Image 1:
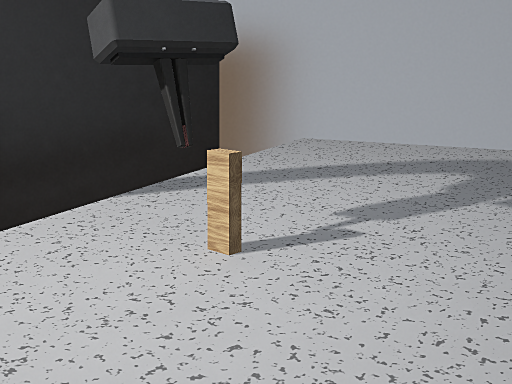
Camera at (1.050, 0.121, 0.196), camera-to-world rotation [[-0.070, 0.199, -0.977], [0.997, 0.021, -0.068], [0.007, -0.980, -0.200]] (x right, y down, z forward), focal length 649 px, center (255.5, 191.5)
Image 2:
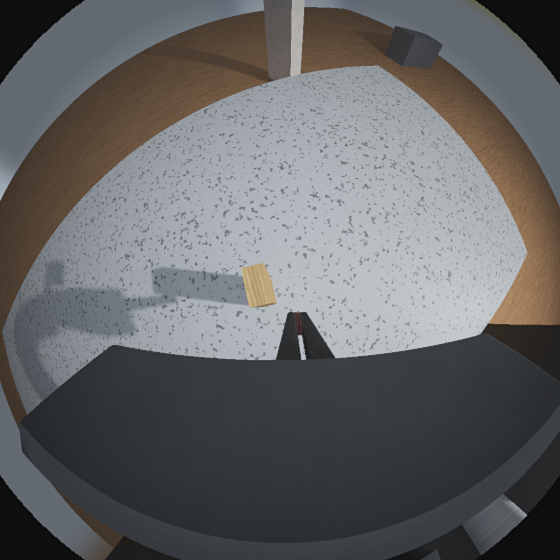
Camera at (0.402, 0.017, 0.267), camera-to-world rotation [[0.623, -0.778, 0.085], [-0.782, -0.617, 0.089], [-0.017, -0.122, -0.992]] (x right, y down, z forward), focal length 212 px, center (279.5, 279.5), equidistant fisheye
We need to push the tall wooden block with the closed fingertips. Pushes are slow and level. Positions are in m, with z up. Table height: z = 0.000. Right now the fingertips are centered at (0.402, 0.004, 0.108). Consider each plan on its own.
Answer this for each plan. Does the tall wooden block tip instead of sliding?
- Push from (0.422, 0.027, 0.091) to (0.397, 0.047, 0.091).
Yes.
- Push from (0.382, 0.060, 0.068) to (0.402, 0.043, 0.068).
Yes.
